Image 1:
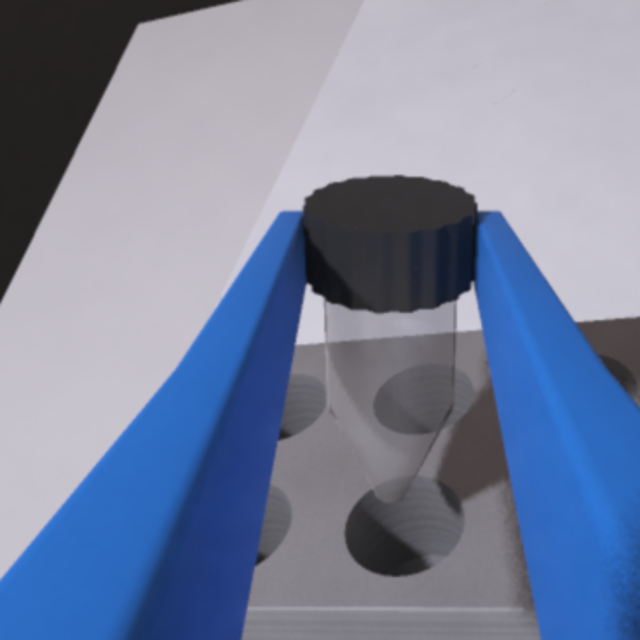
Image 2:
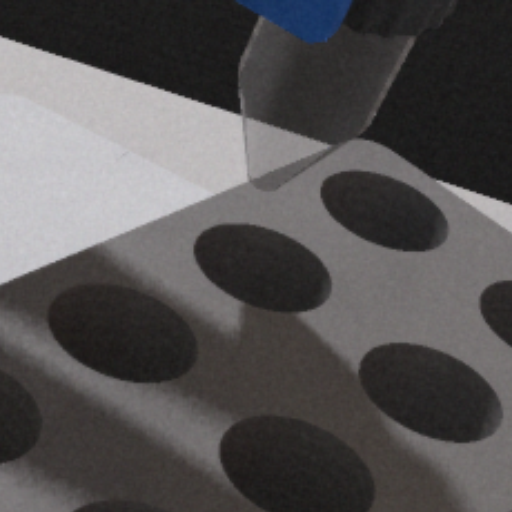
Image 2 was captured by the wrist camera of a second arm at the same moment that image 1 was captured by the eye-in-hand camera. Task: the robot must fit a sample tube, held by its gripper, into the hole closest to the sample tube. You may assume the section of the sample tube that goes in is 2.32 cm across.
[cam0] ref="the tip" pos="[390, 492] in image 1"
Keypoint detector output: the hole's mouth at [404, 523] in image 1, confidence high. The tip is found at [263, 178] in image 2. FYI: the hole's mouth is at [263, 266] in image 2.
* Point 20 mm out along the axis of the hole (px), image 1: [383, 452]
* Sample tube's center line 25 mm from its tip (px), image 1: [390, 379]
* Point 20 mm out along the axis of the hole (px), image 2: [302, 170]
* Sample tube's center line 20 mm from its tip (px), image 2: [305, 93]
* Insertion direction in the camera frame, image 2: [-0.23, 0.67, 0.71]
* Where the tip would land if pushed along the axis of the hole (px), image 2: [235, 251]
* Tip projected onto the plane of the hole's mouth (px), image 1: [406, 545]
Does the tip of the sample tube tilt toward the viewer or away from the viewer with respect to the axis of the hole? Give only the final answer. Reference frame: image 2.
Away
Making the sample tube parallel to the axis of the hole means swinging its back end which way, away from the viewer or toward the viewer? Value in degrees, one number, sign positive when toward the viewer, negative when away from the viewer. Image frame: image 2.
-14
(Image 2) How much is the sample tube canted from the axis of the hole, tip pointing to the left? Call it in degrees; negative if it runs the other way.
3
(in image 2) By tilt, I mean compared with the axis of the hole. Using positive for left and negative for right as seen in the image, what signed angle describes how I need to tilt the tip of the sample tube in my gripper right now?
-3°
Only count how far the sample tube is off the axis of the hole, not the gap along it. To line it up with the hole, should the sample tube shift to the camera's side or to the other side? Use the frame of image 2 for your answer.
the camera's side
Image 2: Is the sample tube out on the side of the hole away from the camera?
Yes
